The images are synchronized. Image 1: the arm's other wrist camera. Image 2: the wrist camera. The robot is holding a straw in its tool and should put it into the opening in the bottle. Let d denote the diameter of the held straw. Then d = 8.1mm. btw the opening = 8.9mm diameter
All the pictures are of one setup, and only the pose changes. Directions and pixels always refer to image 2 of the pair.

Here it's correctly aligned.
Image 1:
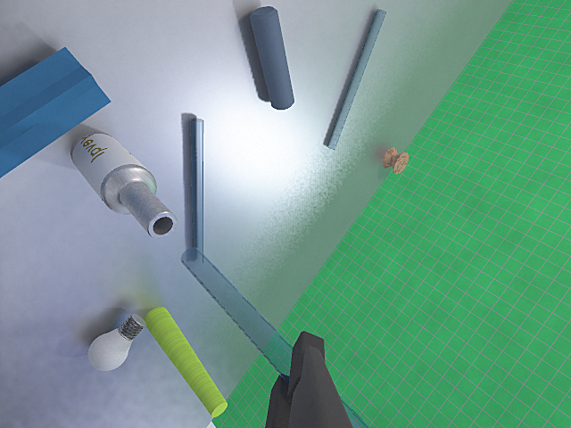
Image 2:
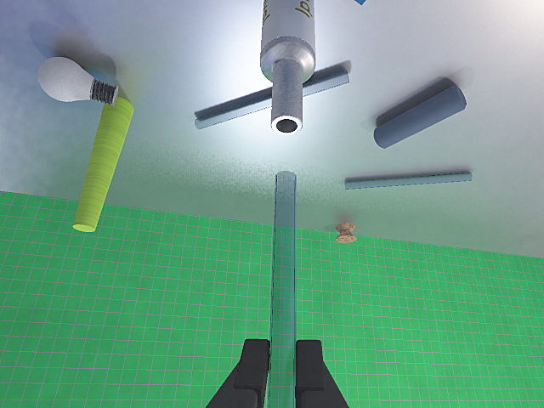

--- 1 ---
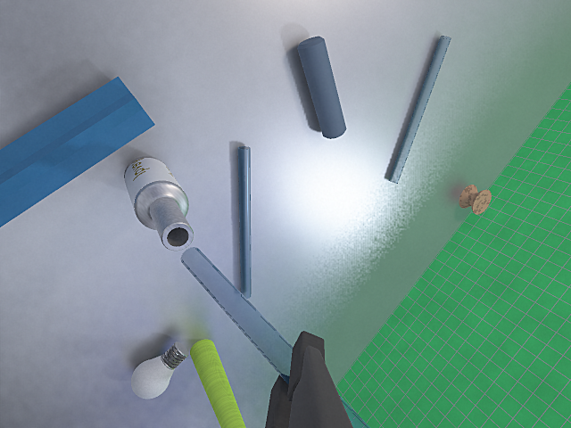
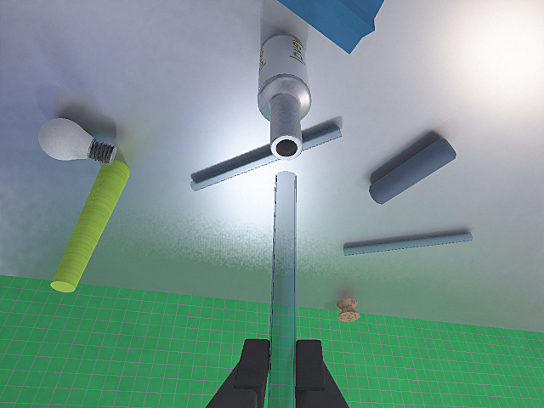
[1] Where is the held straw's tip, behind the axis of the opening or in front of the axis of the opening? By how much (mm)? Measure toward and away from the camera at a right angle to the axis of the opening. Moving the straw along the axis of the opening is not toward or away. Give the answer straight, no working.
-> 2 mm behind
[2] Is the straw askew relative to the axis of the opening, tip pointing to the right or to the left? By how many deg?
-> 3 degrees right
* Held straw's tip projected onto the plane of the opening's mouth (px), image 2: (284, 152)
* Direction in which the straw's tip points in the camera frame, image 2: [0.02, -0.90, 0.43]

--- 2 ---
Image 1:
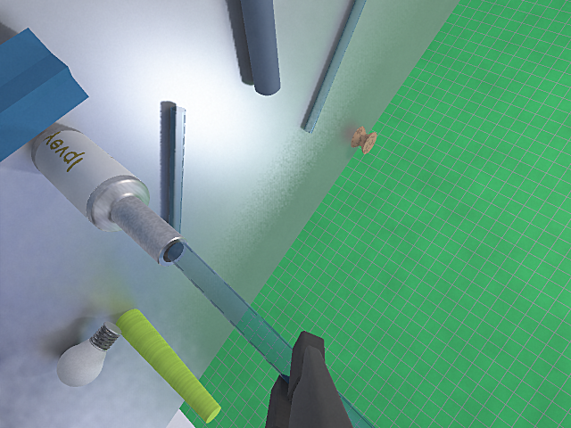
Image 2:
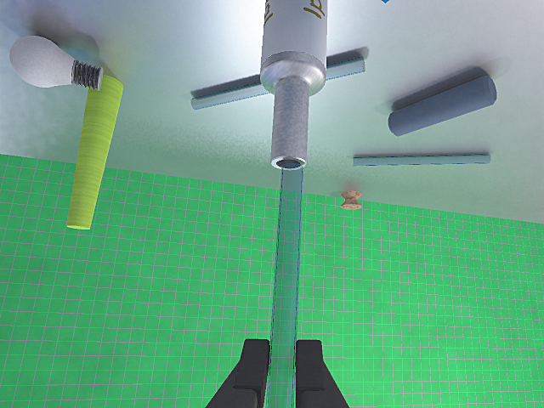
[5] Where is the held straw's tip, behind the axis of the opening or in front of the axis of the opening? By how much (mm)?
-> 0 mm
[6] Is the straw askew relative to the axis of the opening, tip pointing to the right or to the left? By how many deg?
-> 0 degrees
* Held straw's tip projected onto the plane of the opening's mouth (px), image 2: (292, 164)
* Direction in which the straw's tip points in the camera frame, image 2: [0.06, -0.95, 0.32]
